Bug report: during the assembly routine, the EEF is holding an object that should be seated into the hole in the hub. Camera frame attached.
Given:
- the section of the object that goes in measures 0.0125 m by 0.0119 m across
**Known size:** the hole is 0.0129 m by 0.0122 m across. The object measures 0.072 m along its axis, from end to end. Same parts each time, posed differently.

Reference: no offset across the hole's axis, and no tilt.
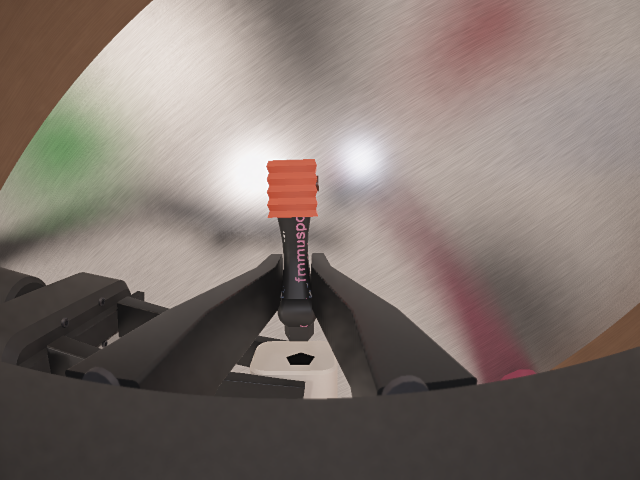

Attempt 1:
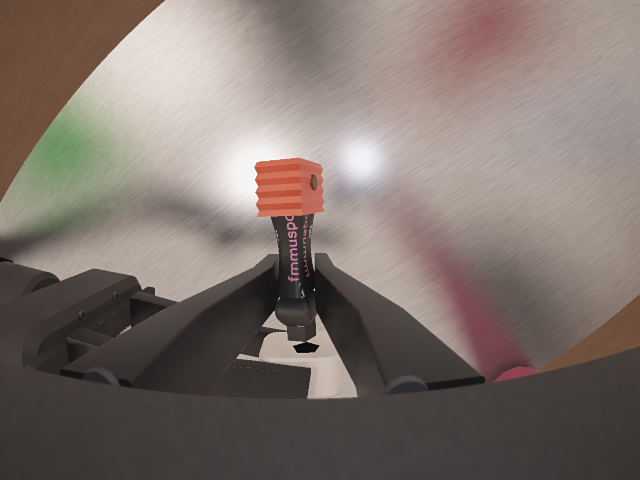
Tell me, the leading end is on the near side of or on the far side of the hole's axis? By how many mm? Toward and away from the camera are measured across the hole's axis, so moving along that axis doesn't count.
Near side, 12.2 mm
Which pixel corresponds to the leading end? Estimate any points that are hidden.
[300, 336]
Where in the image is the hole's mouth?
[306, 347]

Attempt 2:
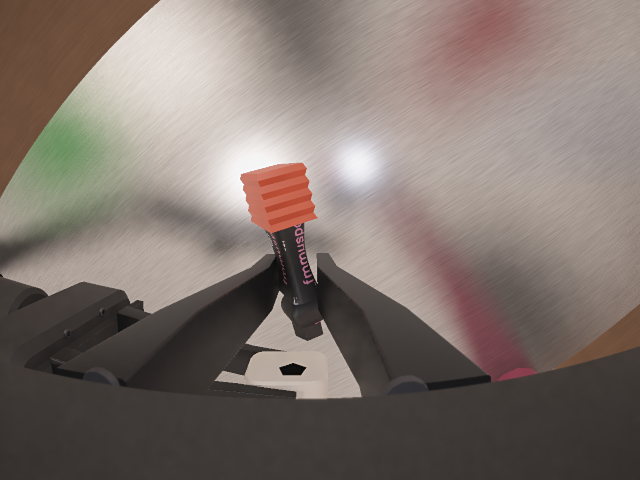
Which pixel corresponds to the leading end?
[310, 332]
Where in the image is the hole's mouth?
[292, 369]

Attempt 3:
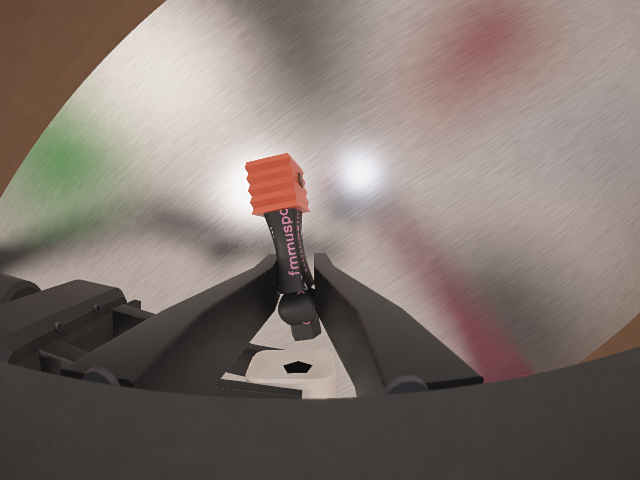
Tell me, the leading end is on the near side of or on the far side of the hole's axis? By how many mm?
Far side, 0.3 mm
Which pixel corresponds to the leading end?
[306, 336]
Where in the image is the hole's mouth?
[297, 367]

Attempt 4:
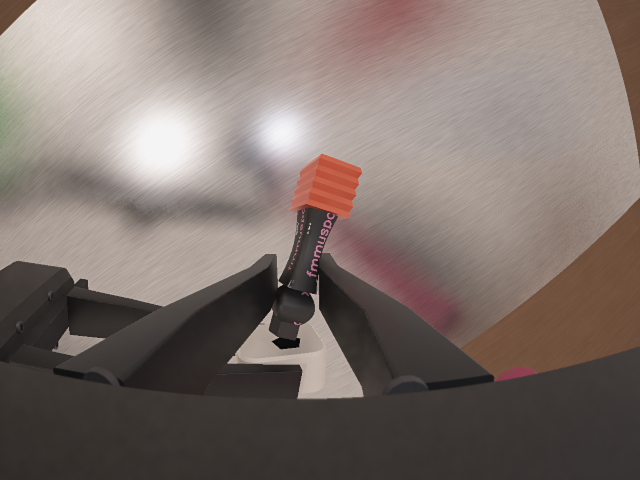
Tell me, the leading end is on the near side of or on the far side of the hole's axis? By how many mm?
Near side, 4.7 mm
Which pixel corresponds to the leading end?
[283, 335]
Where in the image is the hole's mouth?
[287, 342]

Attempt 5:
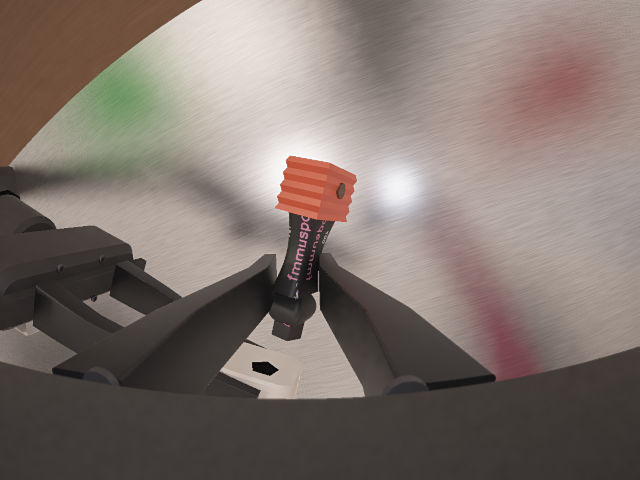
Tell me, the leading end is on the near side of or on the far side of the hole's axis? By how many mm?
Near side, 0.6 mm
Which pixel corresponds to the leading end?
[285, 334]
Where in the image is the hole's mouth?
[264, 368]

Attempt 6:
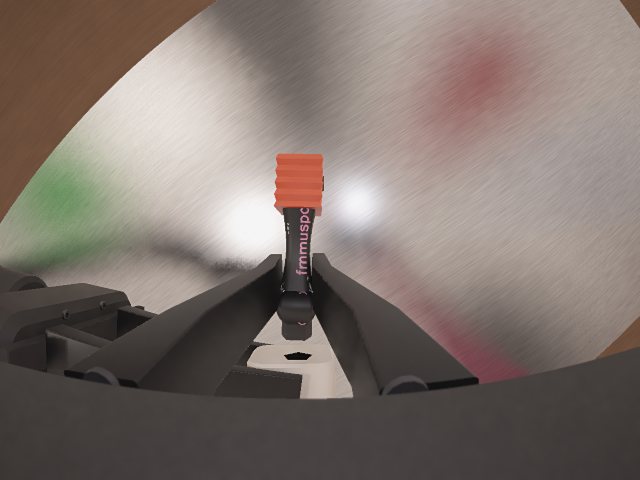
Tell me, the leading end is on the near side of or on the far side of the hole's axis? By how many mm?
Near side, 7.3 mm
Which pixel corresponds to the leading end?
[296, 337]
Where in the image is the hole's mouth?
[297, 356]

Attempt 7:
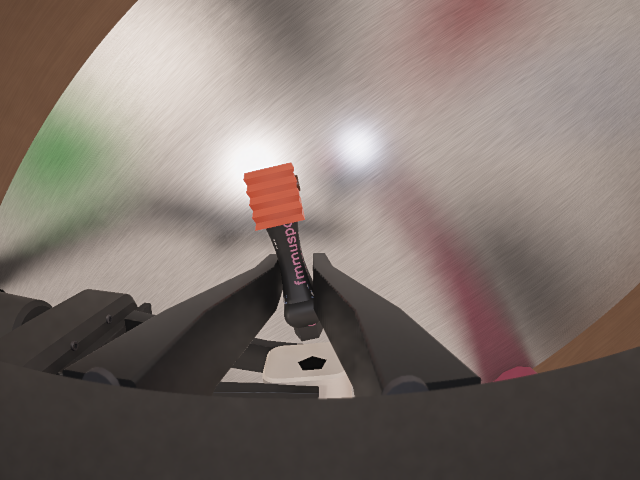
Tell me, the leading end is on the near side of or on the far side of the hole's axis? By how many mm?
Far side, 4.0 mm
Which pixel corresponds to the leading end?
[309, 334]
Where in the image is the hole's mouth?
[312, 363]
